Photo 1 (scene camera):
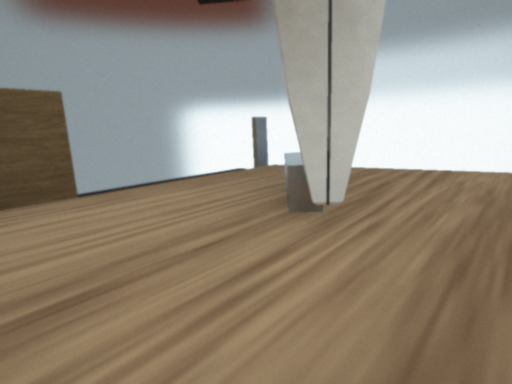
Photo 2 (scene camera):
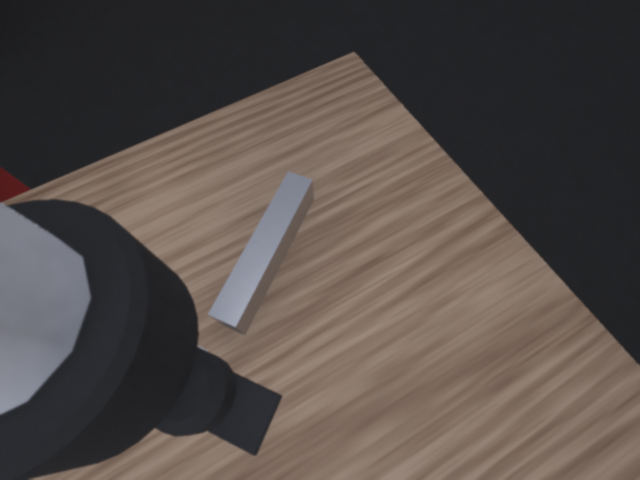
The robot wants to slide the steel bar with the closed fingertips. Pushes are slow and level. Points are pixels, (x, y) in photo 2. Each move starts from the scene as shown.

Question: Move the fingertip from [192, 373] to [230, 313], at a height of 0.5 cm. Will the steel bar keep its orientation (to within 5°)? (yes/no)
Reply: yes

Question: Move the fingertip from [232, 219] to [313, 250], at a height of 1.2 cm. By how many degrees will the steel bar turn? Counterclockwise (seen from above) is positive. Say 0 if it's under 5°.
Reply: -43

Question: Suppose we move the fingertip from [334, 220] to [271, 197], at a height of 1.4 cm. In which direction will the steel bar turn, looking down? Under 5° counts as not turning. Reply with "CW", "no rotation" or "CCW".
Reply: CCW

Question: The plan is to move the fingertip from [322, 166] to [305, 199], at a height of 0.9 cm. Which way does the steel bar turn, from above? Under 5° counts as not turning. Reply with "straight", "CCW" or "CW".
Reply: straight

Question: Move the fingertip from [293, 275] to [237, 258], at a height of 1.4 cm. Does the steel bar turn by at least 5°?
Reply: Yes.

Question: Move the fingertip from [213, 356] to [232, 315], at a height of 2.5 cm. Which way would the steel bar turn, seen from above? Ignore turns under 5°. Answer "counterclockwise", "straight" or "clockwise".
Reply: straight

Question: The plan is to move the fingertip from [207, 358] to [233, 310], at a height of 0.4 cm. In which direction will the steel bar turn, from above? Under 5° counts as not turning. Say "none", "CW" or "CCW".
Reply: none

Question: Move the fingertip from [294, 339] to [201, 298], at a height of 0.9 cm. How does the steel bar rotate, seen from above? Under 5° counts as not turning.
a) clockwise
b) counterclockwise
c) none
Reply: a

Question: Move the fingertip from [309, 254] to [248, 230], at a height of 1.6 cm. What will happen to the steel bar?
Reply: It slides, and turns counterclockwise by about 35° (seen from above).

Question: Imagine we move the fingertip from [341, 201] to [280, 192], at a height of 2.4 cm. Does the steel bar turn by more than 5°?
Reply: Yes

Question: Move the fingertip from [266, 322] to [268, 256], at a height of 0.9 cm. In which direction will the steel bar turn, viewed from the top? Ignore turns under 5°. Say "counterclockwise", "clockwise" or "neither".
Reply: clockwise

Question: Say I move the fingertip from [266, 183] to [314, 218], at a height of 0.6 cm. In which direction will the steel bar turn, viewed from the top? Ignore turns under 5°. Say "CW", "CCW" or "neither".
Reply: CW
